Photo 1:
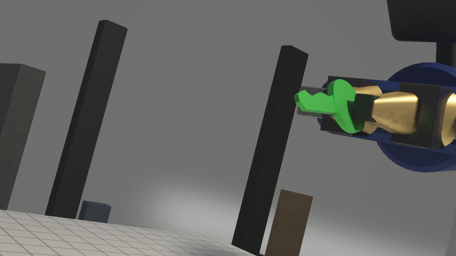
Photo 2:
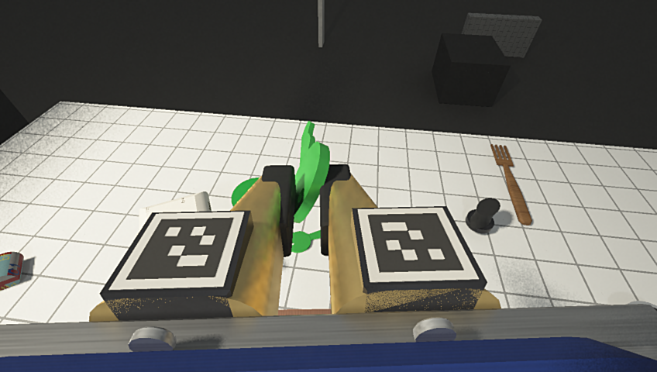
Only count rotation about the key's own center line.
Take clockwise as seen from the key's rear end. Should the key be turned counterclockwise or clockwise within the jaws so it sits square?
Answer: Counterclockwise
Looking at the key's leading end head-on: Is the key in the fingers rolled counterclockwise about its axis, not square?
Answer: Yes
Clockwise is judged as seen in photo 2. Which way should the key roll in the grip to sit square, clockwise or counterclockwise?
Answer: Counterclockwise
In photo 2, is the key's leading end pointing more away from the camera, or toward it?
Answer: Away
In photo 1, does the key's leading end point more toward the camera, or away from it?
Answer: Toward
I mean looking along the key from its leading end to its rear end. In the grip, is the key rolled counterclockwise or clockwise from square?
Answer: Counterclockwise
